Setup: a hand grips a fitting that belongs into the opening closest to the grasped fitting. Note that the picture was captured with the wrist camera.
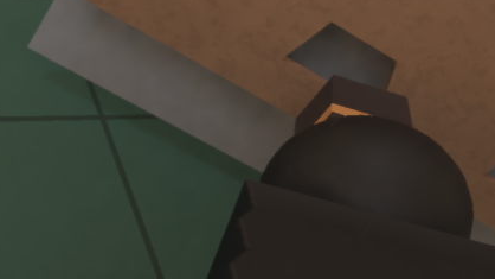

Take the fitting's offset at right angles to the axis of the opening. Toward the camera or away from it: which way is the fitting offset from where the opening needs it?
Away
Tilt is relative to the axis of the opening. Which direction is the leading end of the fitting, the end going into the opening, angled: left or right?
left
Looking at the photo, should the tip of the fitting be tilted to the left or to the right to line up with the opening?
To the right.
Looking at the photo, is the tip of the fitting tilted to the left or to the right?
To the left.
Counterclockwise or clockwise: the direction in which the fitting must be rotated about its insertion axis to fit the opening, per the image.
clockwise
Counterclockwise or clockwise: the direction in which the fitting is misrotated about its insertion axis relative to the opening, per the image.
counterclockwise
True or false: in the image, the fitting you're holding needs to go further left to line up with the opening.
True
